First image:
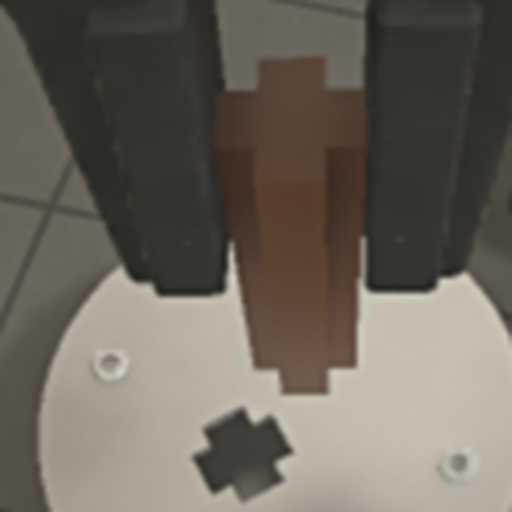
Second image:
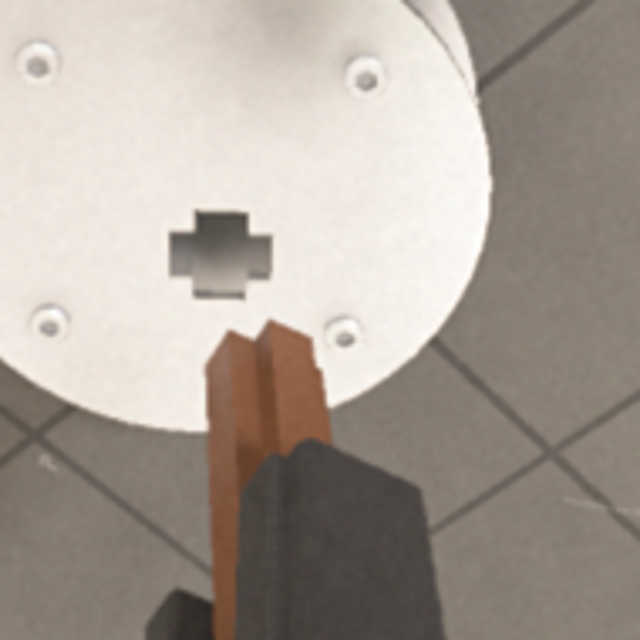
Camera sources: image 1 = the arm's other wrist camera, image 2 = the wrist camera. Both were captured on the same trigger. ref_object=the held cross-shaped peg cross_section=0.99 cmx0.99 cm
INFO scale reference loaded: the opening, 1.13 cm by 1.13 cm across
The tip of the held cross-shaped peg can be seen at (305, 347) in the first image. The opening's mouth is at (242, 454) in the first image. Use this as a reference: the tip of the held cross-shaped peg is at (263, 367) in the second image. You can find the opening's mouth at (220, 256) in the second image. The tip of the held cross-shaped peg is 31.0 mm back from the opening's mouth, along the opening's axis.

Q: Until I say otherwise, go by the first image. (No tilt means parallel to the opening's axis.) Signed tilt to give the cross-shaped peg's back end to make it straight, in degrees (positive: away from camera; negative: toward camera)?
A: +3°

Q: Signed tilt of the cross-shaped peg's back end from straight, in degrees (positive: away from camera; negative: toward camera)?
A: -3°

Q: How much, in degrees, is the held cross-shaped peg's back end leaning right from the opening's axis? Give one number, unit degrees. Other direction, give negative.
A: 1

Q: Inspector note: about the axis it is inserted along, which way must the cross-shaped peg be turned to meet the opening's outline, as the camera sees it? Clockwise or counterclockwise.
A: counterclockwise

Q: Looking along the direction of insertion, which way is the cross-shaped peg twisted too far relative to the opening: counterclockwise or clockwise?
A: clockwise

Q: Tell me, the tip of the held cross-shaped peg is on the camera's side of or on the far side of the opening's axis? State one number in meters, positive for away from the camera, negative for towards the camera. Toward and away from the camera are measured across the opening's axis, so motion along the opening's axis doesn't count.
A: -0.0023
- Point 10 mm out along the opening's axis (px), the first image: (233, 424)
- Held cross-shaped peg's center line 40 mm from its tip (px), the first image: (291, 128)
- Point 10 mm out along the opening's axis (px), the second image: (217, 308)
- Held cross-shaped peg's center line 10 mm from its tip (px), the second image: (269, 435)
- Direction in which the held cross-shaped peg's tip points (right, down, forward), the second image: [-0.06, -0.63, 0.77]
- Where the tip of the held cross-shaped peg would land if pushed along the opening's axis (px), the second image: (266, 192)
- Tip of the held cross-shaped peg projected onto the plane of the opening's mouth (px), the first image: (319, 455)

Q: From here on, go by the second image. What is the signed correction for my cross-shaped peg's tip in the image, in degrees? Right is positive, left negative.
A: 3°
